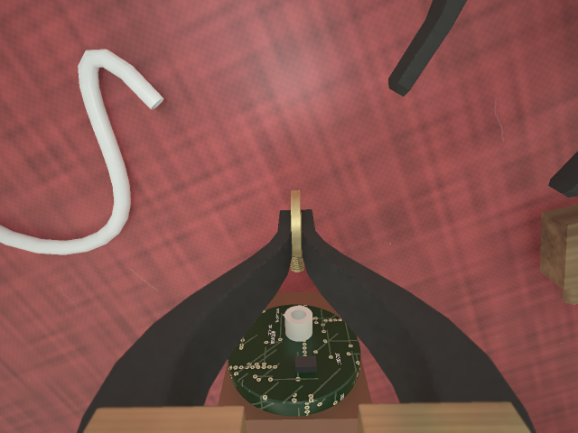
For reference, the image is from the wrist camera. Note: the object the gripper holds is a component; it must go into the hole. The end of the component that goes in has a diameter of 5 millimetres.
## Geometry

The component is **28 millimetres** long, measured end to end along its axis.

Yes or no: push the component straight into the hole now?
Yes. It's lined up and straight, so guide it straight in.
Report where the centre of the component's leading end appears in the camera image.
x=297, y=268
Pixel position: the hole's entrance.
x=298, y=314
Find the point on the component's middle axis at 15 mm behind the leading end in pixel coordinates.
x=296, y=229
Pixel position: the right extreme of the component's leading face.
x=304, y=268
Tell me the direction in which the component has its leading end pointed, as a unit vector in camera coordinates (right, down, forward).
[0.03, 0.93, 0.38]
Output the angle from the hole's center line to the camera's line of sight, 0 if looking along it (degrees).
51°
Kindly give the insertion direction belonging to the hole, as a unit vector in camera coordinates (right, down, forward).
[0.03, 0.93, 0.38]
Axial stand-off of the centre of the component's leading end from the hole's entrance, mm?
19.7 mm
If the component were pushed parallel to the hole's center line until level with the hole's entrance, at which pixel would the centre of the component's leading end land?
x=298, y=314
